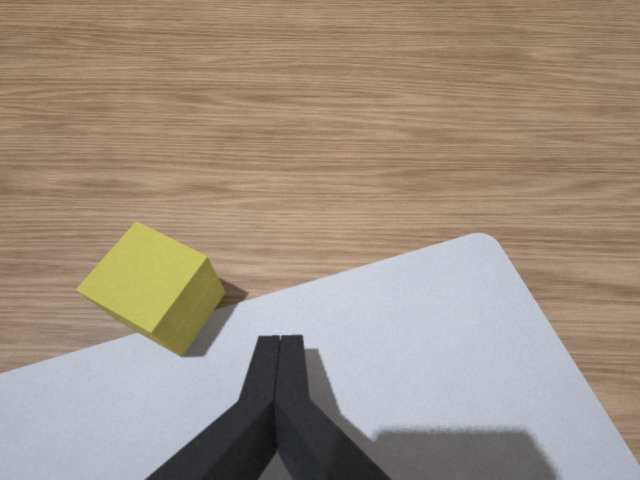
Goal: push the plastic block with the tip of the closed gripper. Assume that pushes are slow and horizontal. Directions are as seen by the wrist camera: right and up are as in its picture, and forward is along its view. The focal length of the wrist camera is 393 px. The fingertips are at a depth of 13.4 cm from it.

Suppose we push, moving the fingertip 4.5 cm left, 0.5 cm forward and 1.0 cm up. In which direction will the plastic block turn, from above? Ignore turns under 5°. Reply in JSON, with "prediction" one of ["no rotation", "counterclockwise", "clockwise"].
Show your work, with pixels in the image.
The push goes from [281, 359] to [154, 325].
In the image, it goes mostly left.
The center of mass is at [159, 291]. Projected to the push's height, it's at [163, 295].
The push's line passes below the center of mass.
Pushing left, below the center of mass, turns it clockwise.
Answer: {"prediction": "clockwise"}

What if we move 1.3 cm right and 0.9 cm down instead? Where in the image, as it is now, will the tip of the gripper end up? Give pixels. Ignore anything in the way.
[318, 385]

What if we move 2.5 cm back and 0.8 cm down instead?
[273, 415]

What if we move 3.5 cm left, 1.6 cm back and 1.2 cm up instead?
[160, 335]
